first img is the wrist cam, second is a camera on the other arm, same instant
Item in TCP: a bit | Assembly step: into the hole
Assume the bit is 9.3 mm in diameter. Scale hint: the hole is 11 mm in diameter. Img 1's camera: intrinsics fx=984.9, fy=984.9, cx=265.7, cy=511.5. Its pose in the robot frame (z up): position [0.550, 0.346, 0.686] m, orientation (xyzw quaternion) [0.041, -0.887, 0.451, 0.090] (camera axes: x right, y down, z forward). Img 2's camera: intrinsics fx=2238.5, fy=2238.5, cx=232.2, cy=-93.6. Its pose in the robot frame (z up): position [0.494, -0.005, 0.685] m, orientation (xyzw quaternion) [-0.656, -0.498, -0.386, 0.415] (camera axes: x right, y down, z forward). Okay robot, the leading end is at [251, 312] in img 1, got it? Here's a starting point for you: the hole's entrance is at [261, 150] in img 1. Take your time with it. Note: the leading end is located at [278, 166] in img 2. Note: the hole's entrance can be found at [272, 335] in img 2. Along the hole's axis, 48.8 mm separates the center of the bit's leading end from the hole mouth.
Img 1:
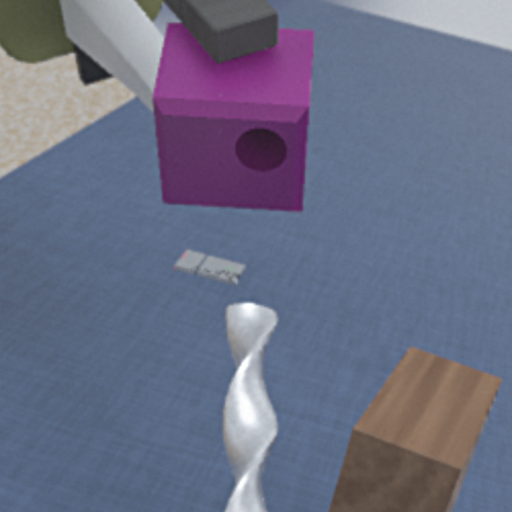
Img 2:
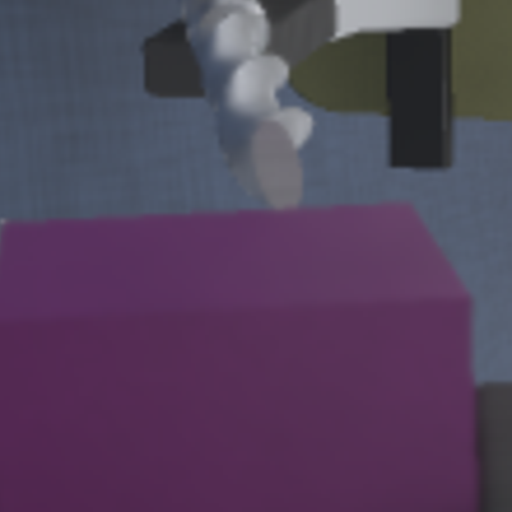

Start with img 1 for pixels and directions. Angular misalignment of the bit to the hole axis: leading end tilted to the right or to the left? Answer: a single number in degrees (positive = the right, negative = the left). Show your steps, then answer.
Leading end at [251, 312]
30 mm back along its center line: [250, 451]
If it were straight, that would be at [237, 449]
The difference has a component of 12.9 px to the right
At about 6.1 px/mm, that's 12.9 / 6.1 = 2.1 mm
Its tail end leans asin(2.1 / 30) = 4° that way, so its leading end points to the left
Answer: -4
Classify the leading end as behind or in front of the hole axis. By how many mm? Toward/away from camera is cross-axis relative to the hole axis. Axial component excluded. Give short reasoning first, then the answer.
Img 1: leading end at [251, 312], hole at [261, 150]
Img 2: leading end at [278, 166], hole at [272, 335]
Let g be the gap along the axis, d the offset away from img 1's camera, and s the offset to the right in img 1
s ≈ 1.5 mm
In img 1 it looks 27.3 mm out along the axis: 0.63 g + 0.78 d = 27.3
In img 2 it looks 4.7 mm across the axis (right is positive): -0.99 d + 0.16 s = 4.7
Solving: g = 48.9 mm, d = -4.5 mm
Answer: 4.5 mm in front
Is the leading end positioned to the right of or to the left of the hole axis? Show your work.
Leading end at [251, 312], hole at [261, 150]
Gap along the axis ≈ 48.8 mm
Pushed straight in, it lands at [270, 133]
Its miss has a component of 7.3 px to the right
Scale that way ≈ 4.84 px/mm
Offset = 7.3 / 4.84 = 1.5 mm
Answer: right
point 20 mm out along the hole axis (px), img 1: [253, 217]
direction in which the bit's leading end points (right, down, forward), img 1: [0.00, -0.87, 0.50]
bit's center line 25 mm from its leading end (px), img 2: [254, 101]
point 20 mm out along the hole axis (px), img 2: [252, 265]
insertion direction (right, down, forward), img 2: [0.06, 0.08, -0.99]
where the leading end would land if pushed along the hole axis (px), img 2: [334, 305]
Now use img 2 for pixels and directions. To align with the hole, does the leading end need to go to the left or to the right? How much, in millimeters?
4.7 mm left
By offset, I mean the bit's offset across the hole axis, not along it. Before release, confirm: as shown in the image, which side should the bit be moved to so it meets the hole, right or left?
Left
